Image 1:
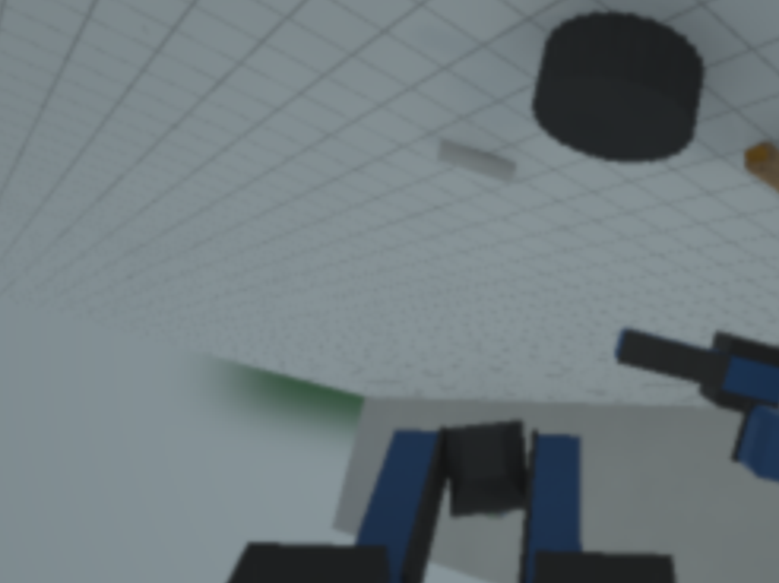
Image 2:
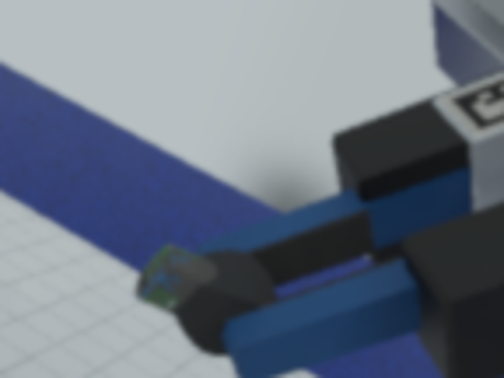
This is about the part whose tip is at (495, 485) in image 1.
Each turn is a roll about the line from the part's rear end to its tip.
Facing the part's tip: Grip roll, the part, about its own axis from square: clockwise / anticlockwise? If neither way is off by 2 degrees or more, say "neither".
Clockwise
